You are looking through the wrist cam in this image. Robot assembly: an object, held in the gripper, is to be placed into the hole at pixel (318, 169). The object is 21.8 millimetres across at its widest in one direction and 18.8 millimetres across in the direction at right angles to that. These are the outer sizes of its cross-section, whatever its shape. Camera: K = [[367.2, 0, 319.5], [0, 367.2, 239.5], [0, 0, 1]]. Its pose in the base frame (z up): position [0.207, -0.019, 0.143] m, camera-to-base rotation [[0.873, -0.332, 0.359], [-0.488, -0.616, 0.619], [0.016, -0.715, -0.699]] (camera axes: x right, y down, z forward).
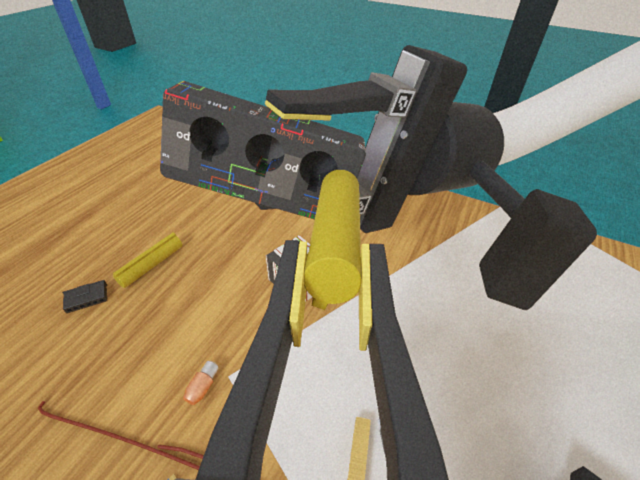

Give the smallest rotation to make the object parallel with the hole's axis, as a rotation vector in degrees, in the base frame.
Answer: [3, -2, 1]

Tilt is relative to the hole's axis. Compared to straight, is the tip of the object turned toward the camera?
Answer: No

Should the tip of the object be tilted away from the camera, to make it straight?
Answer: No

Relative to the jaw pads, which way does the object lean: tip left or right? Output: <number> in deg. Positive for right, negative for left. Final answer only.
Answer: 1
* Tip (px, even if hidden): [340, 187]
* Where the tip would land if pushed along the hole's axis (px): [340, 185]
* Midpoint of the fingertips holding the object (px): [333, 257]

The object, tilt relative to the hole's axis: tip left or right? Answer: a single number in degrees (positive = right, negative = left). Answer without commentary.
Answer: 1

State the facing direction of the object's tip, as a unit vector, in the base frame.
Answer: [0.55, 0.80, -0.23]
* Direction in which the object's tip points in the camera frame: [0.08, -0.51, 0.85]

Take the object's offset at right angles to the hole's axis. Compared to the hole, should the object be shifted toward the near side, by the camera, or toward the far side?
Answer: Toward the near side, 7.7 mm.

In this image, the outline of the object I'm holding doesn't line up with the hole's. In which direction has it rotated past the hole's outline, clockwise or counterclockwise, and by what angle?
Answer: Clockwise, 5°.

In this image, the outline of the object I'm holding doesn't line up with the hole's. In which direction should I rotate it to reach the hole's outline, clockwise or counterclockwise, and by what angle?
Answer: Counterclockwise, 5°.
